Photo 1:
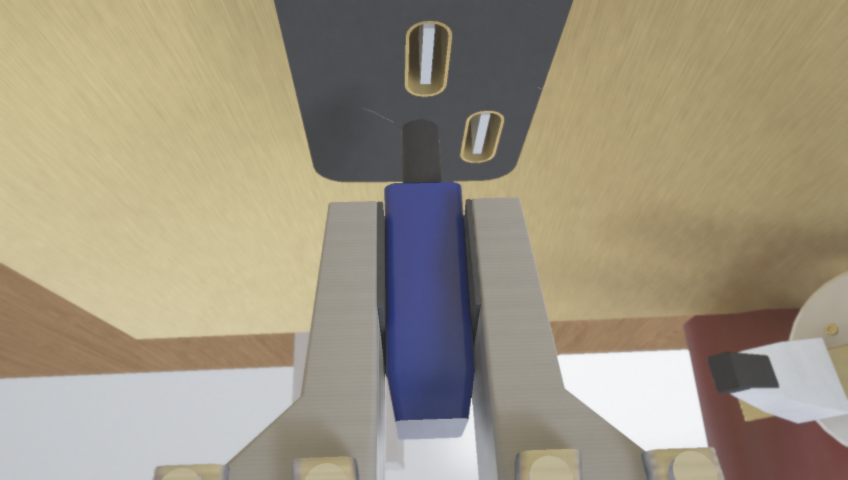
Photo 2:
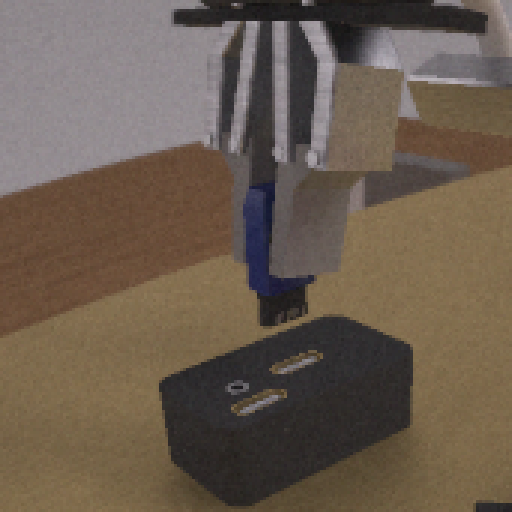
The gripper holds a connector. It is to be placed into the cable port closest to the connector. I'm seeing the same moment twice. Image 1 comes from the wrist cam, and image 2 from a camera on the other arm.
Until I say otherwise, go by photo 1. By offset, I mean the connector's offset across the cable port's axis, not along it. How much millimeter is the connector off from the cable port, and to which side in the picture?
2 mm to the left
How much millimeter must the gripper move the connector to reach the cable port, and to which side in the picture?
2 mm to the right
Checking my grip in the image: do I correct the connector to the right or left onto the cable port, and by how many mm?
Right, 2 mm
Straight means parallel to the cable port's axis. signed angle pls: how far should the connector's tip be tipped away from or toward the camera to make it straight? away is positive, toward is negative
-2°
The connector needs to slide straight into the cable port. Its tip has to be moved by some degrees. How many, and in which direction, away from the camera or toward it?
2 degrees, toward the camera.
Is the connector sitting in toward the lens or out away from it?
out
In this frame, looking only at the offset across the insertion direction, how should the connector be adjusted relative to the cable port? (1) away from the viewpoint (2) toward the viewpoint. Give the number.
2
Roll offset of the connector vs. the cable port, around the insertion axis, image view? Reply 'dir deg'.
ccw 2
